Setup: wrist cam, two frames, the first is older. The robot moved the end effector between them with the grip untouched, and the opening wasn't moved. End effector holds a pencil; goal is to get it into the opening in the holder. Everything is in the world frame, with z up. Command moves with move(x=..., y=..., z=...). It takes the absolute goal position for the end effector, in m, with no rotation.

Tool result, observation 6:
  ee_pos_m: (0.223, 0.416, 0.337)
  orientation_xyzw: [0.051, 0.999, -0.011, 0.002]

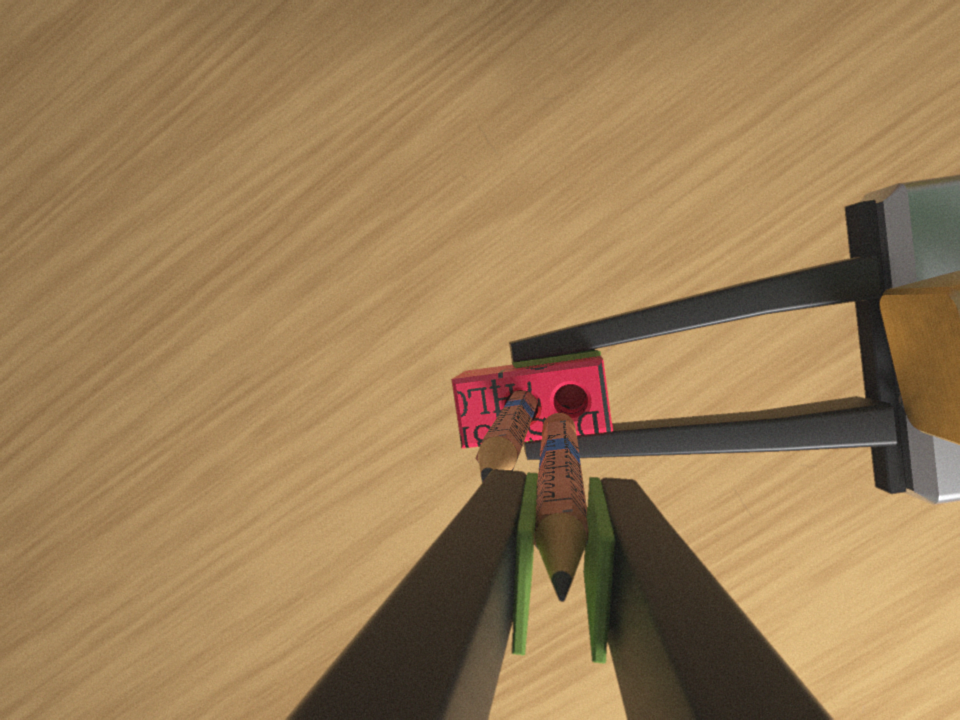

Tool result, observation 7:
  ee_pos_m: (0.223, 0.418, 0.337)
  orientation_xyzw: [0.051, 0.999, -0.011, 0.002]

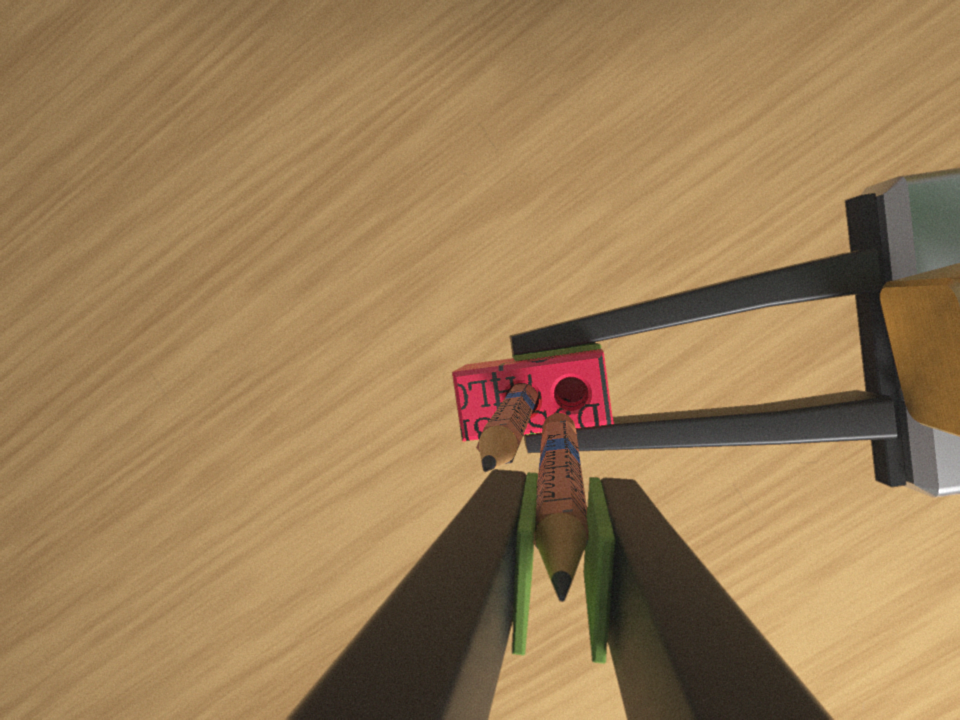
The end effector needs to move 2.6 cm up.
move(x=0.223, y=0.418, z=0.363)
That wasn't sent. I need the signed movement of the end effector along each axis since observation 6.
(0.000, 0.002, 0.000)
